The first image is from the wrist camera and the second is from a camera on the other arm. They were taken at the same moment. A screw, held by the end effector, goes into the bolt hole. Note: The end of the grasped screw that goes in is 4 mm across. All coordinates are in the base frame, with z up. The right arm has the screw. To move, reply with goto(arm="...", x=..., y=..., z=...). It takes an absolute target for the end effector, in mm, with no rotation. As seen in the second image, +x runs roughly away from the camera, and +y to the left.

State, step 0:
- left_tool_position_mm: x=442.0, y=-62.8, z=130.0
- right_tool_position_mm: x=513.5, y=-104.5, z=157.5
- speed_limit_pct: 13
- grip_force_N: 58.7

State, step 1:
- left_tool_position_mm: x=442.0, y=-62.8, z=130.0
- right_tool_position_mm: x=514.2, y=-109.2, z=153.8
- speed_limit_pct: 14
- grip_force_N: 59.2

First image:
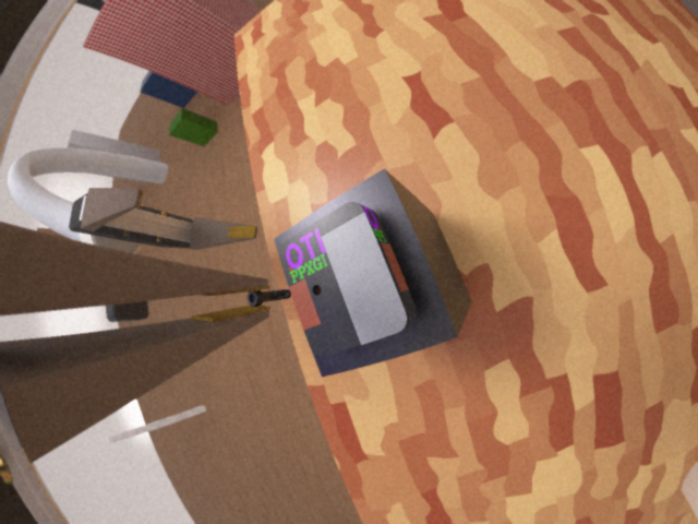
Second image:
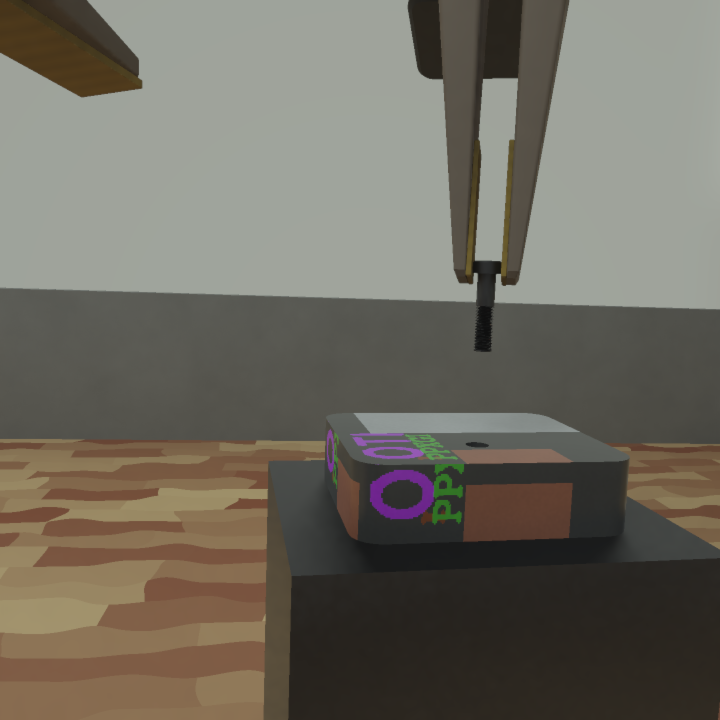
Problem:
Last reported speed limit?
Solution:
14%

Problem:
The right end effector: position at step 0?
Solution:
x=513.5, y=-104.5, z=157.5

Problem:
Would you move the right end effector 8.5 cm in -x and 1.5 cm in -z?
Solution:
goto(arm="right", x=429.2, y=-109.2, z=138.8)
